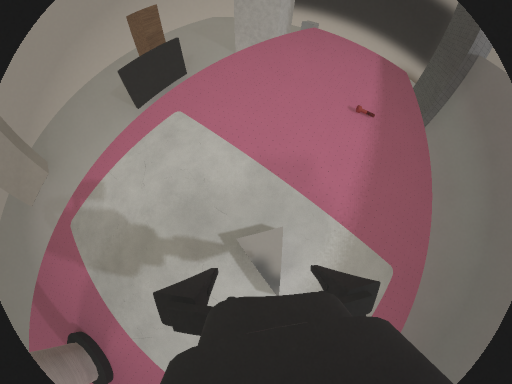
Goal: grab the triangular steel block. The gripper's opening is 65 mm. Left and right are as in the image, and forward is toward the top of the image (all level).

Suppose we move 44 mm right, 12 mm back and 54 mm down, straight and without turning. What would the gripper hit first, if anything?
The triangular steel block

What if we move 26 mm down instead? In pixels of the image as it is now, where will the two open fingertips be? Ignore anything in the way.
[223, 269] and [300, 267]
